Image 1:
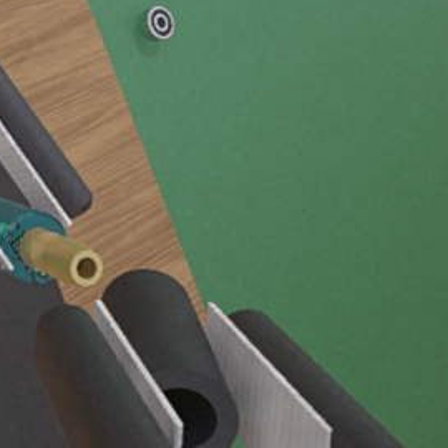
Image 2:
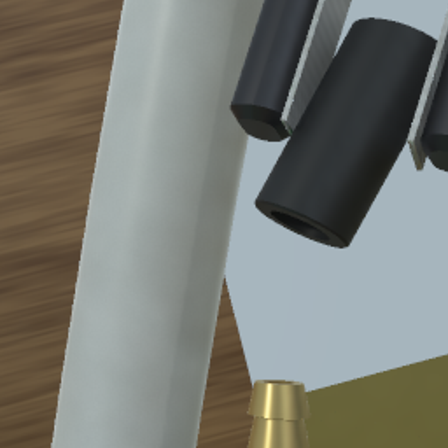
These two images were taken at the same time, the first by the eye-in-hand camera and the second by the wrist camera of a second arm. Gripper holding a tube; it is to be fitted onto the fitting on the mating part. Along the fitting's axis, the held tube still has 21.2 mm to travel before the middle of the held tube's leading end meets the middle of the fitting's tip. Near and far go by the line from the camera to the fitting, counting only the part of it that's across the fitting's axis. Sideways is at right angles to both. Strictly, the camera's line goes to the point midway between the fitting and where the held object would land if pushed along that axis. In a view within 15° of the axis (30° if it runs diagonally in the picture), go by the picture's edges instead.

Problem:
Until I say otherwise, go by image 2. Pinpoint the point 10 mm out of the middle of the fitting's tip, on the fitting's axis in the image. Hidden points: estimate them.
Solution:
(279, 308)
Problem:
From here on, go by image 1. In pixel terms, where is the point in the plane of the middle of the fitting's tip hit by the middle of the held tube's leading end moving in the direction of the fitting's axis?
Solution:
(75, 277)
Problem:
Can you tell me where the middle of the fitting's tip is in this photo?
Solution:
(86, 268)
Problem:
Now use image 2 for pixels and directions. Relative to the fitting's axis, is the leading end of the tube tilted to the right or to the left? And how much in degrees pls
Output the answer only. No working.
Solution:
left, 27 degrees
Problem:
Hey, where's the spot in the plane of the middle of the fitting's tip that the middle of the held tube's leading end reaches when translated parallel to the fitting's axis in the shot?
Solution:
(299, 382)
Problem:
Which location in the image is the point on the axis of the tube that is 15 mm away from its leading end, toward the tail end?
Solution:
(353, 128)
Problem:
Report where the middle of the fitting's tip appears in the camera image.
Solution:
(279, 382)
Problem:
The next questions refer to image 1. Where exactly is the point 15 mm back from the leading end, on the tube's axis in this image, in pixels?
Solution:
(162, 361)
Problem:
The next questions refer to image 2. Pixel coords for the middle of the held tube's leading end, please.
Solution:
(299, 225)
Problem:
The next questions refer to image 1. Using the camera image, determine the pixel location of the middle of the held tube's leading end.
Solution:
(145, 308)
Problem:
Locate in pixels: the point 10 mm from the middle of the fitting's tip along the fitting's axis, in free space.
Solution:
(118, 281)
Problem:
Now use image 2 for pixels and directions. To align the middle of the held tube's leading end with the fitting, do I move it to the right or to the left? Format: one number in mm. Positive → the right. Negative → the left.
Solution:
-2.5
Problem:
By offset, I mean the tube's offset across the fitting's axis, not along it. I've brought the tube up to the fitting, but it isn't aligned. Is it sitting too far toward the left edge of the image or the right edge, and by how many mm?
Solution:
The right edge, 2.5 mm
